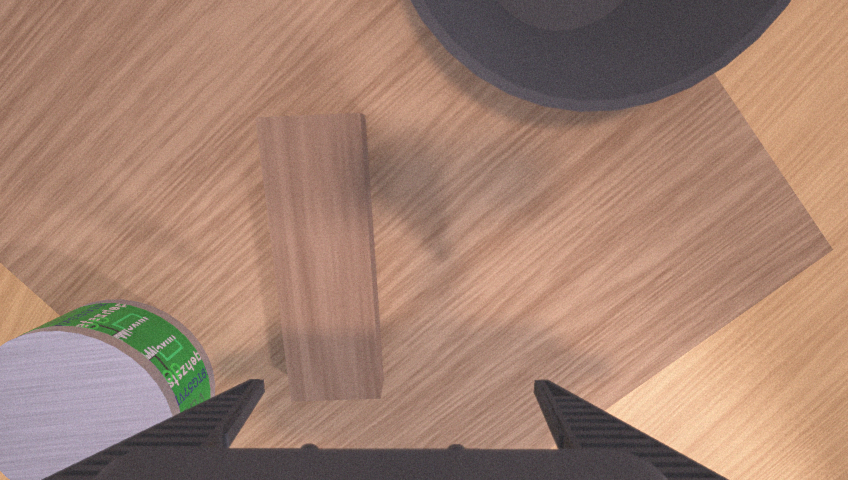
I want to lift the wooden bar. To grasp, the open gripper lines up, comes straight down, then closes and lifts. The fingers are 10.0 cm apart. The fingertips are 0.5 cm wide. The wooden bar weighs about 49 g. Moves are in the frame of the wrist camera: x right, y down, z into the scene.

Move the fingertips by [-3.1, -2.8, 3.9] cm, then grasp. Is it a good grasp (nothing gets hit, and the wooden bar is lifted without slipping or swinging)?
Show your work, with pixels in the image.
Open fingertips: [230, 296] and [445, 296]
Their height above the table: 0.4 cm
Way in: clear.
The fingers overlap it by 1.1 cm from their tips.
Width at the pads: 4.1 cm
Once gripped, the pads press on it head-on.
Weight: about 49 g
Center of mass: [326, 263], 1.7 cm horizontally from the middle of where it's gripped
The pads can hold that.
Answer: Yes.

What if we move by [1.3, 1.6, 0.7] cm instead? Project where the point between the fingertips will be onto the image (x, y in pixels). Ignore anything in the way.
[434, 421]

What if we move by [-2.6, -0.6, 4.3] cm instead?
[348, 341]

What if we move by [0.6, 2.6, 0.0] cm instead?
[414, 454]
